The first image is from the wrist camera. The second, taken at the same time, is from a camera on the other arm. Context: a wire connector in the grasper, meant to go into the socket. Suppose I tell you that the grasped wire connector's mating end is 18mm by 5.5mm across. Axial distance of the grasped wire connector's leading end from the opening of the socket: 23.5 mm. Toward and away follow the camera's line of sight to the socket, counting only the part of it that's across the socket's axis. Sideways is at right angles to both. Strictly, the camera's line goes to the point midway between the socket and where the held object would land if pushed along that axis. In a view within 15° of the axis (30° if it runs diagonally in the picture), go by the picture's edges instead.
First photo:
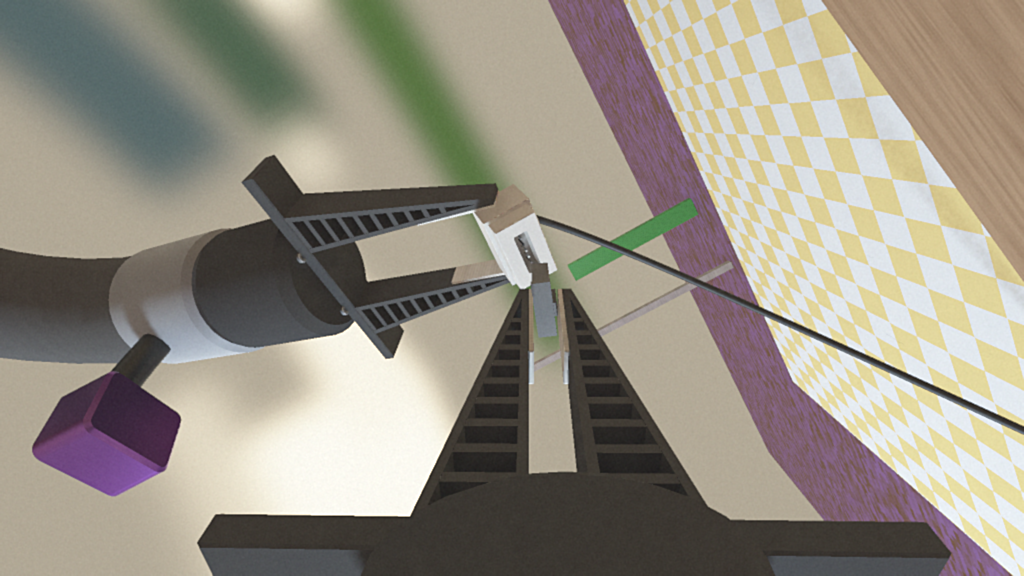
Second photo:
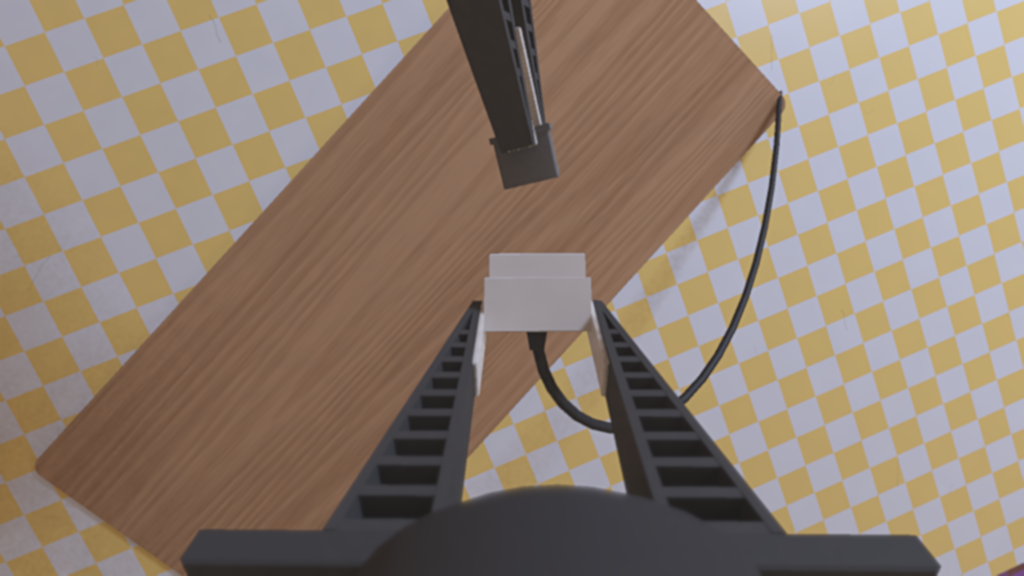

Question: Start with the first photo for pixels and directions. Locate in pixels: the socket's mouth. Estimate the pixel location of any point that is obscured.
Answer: (528, 252)

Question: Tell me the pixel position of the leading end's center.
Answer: (542, 286)

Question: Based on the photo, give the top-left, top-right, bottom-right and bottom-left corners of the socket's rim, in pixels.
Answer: (513, 238), (526, 230), (542, 266), (529, 273)

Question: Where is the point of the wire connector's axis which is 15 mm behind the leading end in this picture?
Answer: (543, 308)

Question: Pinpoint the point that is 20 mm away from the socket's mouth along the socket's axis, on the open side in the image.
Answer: (550, 278)

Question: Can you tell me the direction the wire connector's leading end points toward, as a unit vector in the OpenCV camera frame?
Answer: [0.03, -0.46, 0.89]

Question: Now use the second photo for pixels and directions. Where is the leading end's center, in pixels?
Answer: (532, 183)

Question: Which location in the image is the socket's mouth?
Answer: (536, 257)

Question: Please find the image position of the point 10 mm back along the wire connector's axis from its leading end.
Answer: (525, 151)

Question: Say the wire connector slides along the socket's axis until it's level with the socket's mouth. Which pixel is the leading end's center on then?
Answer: (532, 255)

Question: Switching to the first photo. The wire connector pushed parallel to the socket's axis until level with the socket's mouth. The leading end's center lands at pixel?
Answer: (517, 255)

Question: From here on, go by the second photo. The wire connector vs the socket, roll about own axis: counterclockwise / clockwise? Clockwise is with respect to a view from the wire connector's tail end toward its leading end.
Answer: clockwise

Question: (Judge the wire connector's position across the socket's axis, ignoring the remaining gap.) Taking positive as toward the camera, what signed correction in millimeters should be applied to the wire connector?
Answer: -4.2 mm

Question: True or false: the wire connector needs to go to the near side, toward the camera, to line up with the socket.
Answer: False

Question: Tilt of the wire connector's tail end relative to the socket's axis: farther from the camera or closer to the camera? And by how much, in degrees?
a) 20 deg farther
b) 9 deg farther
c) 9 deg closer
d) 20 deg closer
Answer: d

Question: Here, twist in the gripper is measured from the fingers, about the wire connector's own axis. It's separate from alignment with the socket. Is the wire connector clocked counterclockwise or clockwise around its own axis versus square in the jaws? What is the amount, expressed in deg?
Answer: counterclockwise, 7 deg

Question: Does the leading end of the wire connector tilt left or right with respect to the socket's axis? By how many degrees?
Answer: right, 13 deg

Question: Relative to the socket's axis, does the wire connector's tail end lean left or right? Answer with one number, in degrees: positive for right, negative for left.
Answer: -13

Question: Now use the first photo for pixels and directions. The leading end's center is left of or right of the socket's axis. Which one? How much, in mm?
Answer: left, 3.8 mm

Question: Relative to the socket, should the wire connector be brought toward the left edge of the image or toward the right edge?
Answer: It should be brought toward the right edge.

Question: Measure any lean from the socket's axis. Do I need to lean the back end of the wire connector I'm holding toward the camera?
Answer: No.

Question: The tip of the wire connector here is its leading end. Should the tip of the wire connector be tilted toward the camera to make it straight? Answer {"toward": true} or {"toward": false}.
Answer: {"toward": true}
